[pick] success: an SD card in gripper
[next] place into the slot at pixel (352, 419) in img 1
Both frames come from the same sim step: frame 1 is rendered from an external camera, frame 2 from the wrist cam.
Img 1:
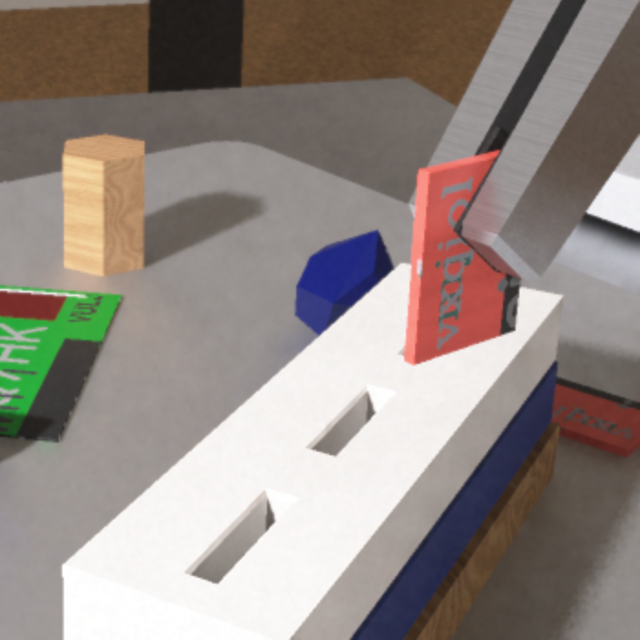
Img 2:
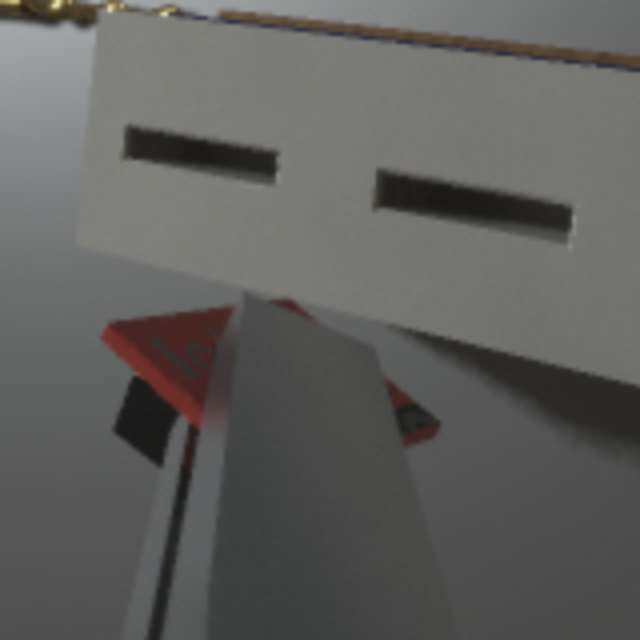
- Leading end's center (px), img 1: (460, 346)
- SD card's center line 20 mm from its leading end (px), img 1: (471, 230)
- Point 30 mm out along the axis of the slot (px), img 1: (363, 258)
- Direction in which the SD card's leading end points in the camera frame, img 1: [0.01, 0.95, 0.32]
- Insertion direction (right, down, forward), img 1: [0.01, 0.94, 0.33]
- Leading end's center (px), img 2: (360, 366)
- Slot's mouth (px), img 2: (469, 207)
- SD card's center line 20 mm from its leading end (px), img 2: (256, 388)
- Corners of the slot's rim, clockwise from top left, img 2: (380, 172), (572, 207), (566, 245), (376, 207)
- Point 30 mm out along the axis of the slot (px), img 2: (331, 216)
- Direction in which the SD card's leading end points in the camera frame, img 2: [0.58, -0.04, 0.81]
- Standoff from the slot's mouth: 19 mm
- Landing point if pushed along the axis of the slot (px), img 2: (442, 348)
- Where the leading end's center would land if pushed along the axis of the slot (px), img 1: (451, 448)

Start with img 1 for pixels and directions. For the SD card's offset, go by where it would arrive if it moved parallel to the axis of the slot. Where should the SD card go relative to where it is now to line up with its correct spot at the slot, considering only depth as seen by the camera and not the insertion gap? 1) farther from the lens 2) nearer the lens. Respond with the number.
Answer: 1

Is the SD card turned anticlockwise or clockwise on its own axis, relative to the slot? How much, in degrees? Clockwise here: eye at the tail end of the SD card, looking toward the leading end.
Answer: 23 deg clockwise

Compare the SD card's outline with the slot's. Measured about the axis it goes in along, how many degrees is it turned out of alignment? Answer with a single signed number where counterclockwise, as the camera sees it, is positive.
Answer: -23 degrees

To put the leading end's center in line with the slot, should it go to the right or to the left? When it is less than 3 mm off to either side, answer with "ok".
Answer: Left

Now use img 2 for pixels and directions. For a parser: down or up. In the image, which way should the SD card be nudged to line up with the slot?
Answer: up

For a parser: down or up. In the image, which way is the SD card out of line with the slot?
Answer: down
